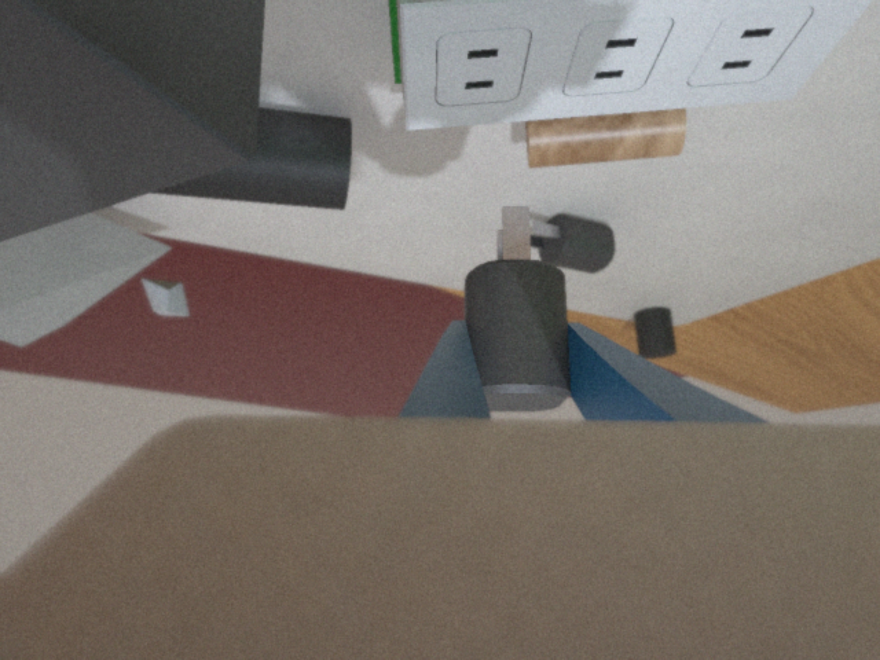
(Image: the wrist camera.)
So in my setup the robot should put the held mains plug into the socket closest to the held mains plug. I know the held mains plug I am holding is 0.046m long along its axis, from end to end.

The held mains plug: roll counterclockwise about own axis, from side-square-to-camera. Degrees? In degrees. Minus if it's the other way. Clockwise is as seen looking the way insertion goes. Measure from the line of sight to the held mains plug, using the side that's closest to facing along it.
-7
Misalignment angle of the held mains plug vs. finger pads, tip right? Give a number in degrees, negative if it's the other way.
0
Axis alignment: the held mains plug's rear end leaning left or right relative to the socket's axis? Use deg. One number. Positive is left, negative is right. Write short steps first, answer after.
Tip at (512, 219)
30 mm back along its center line: (515, 335)
If it were straight, that would be at (529, 335)
The difference has a component of 14.5 px left
At about 4.32 px/mm, that's 14.5 / 4.32 = 3.4 mm
Its rear end leans asin(3.4 / 30) = 7° that way, so its tip points right
Answer: 7
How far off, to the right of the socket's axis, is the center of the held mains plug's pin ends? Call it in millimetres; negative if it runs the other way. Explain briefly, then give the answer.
Tip at (512, 219), socket at (480, 69)
Gap along the axis ≈ 46.2 mm
Pushed straight in, it lands at (488, 63)
Its miss has a component of 8.7 px right
Scale that way ≈ 3.75 px/mm
Offset = 8.7 / 3.75 = 2.3 mm
Answer: 2.3
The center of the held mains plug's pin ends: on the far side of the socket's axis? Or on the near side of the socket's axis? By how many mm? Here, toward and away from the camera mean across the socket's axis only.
near side, 2.0 mm
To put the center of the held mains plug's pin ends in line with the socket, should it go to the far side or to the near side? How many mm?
far side, 2.0 mm
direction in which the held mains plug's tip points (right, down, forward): [0.01, -0.95, 0.31]
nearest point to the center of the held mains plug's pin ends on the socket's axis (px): (503, 224)
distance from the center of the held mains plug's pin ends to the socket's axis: 3.1 mm
